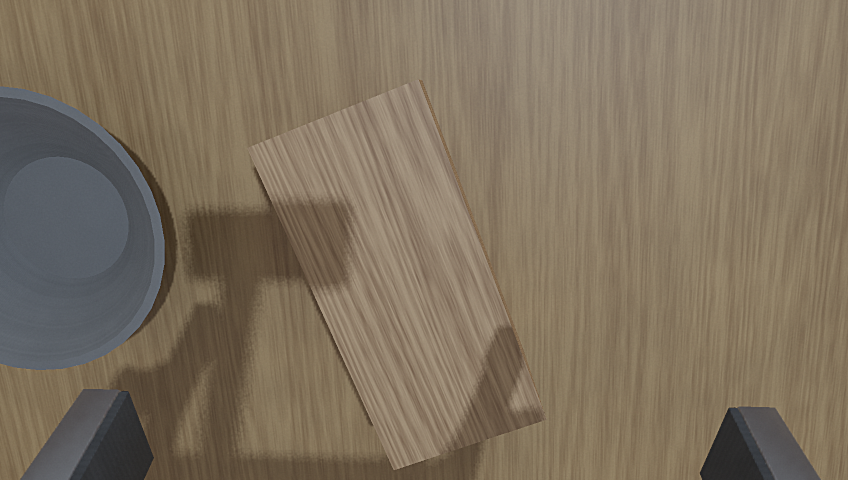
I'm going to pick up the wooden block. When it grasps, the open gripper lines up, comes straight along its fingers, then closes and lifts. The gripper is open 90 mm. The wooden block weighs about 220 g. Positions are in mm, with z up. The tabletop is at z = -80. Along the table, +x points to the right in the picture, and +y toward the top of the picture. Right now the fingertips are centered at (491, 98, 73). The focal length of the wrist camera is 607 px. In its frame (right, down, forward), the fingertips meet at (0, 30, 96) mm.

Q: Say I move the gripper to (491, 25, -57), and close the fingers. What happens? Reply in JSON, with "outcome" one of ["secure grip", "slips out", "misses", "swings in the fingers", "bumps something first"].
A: {"outcome": "slips out"}

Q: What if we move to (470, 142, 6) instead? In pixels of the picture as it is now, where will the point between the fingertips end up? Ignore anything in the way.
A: (346, 123)

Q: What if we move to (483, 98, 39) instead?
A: (389, 343)
